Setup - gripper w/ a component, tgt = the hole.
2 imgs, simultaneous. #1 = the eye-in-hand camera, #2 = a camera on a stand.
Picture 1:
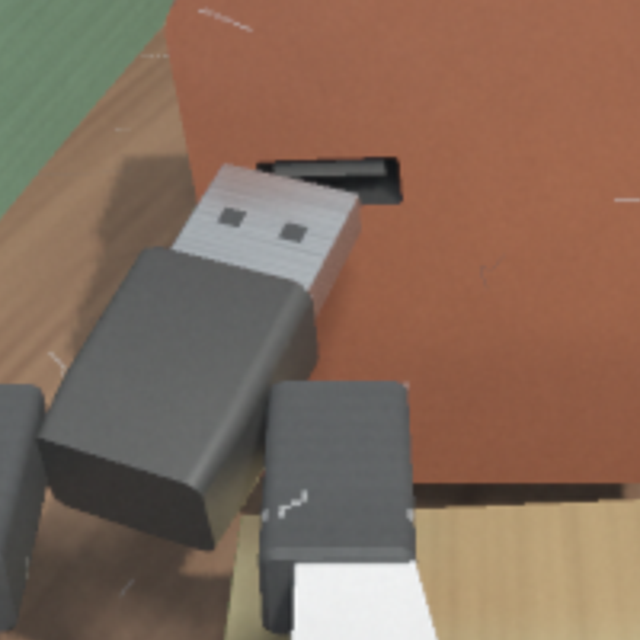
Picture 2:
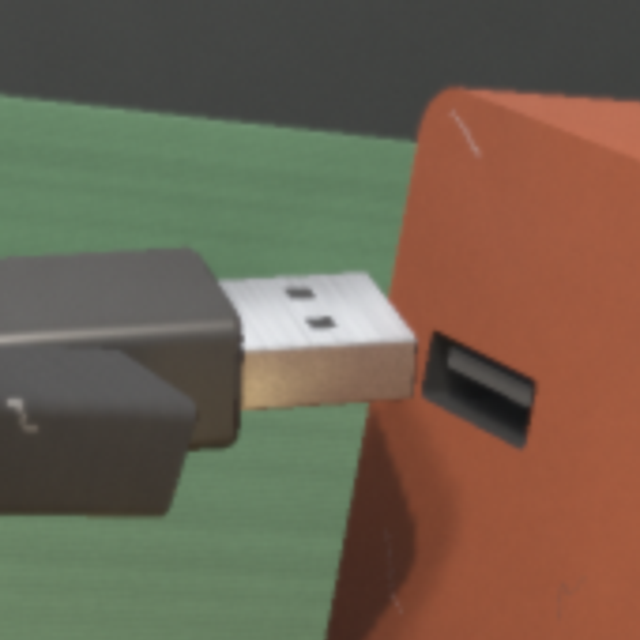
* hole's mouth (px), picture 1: (329, 182)
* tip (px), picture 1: (292, 196)
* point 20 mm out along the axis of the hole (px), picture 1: (300, 328)
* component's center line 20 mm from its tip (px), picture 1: (189, 378)
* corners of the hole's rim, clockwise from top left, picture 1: (254, 161), (398, 156), (403, 204), (262, 208)
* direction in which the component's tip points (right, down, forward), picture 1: [0.37, -0.77, 0.53]
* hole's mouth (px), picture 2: (477, 389)
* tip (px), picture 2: (391, 334)
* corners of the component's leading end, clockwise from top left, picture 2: (367, 270), (419, 337), (415, 400), (364, 331)
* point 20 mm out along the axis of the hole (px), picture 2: (229, 386)
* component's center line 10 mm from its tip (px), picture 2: (246, 343)
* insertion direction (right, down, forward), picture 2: [0.80, 0.05, 0.59]
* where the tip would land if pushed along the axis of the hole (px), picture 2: (470, 336)
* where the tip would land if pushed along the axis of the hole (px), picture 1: (302, 152)
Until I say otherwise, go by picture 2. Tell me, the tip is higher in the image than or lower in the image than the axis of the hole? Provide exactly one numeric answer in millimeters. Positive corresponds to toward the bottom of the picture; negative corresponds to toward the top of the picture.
-4
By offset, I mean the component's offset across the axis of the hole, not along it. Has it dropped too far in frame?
No
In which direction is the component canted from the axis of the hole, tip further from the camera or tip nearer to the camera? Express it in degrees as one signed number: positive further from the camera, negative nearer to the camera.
-19
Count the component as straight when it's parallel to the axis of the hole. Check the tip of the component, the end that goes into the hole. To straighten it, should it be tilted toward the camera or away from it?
Away from it
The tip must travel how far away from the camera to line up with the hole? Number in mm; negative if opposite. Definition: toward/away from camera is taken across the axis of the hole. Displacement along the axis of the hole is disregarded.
-1
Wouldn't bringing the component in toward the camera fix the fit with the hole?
Yes
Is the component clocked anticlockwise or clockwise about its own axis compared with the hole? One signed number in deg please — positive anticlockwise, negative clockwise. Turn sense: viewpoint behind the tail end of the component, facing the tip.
-5
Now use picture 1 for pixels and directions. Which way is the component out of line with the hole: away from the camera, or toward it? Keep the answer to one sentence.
It is out of line toward the camera.
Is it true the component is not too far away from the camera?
Yes
